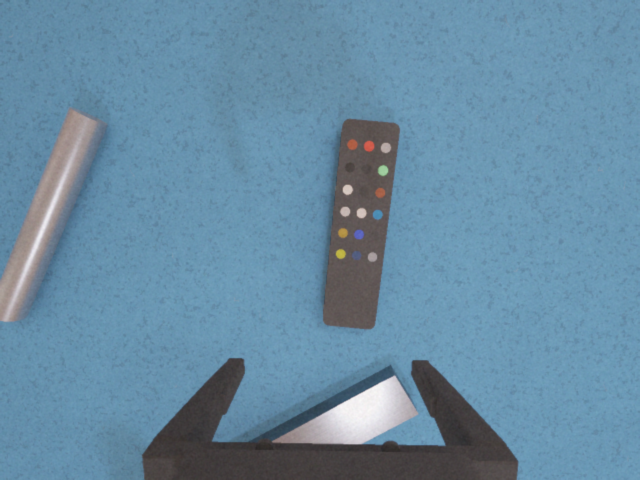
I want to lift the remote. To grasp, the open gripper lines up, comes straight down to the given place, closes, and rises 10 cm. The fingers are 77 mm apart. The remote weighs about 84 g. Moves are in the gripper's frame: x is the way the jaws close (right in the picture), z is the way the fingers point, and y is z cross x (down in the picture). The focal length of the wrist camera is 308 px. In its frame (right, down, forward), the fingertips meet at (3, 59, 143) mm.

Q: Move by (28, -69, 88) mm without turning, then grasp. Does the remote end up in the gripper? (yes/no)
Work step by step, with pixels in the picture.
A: Open fingertips: (312, 209) and (420, 208)
Their height above the table: 24 mm
Way in: clear.
Between the pads: nothing. They close 7 mm short of it.
Answer: no
